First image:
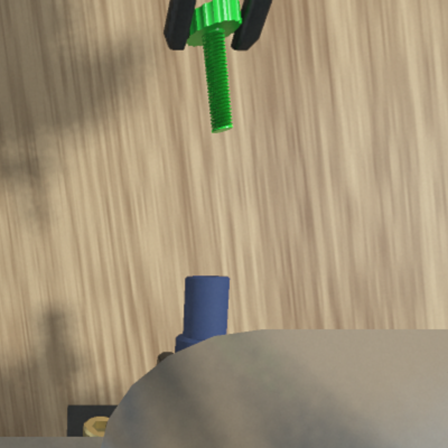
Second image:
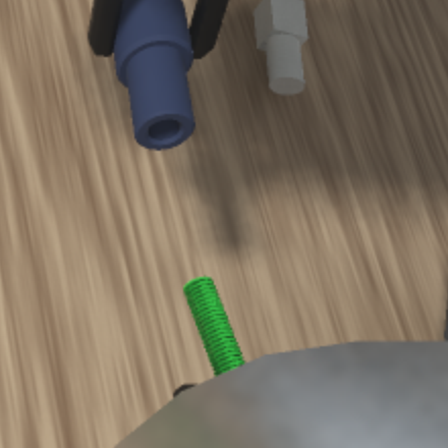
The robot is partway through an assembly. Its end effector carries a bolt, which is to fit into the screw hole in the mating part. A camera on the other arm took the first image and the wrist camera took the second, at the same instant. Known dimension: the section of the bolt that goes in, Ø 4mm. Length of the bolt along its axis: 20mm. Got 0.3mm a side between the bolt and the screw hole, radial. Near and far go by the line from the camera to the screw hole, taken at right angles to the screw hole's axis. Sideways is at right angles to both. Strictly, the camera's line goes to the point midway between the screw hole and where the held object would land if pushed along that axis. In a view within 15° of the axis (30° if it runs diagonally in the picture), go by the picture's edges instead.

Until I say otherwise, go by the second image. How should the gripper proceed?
Swing the bolt's rear end 10.2° to the left, pivoting on its tip. Shift the bolt 1.2 mm to the left and 3.4 mm further from the camera. Then push it straight in.

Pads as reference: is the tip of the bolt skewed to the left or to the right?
Left
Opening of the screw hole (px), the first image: (207, 276)
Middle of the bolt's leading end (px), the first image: (222, 130)
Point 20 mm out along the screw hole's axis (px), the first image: (212, 177)
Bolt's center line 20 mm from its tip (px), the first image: (211, 15)
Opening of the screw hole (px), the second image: (164, 132)
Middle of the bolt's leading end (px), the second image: (197, 284)
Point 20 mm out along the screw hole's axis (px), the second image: (182, 247)
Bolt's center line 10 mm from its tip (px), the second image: (223, 352)
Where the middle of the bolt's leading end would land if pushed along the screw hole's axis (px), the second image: (170, 115)
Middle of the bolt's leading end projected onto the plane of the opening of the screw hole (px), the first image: (214, 276)

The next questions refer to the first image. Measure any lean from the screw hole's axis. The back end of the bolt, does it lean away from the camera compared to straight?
No

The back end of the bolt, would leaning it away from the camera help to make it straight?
Yes
